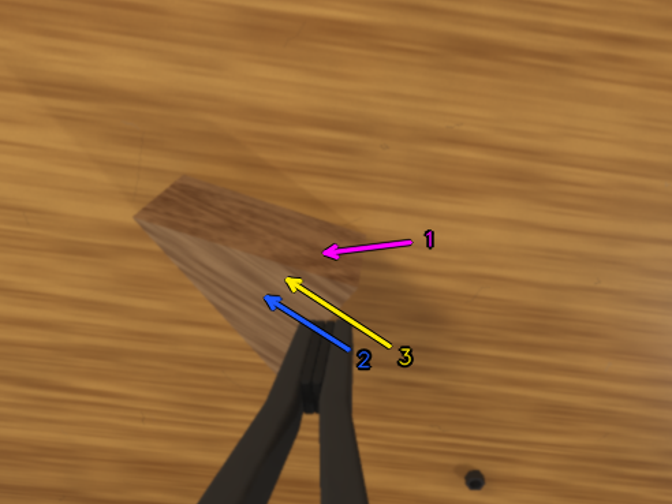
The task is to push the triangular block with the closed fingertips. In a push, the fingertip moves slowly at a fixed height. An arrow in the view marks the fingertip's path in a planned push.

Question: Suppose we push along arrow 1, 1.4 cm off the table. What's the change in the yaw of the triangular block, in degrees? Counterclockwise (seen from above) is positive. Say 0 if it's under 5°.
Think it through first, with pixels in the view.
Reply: The push goes from (409, 242) to (325, 253).
In the view, it goes mostly left.
The center of mass is at (273, 267). Projected to the push's height, it's at (277, 258).
The push's line passes through the center of mass.
Pushing left, through the center of mass, slides it with almost no turn.
Answer: 0
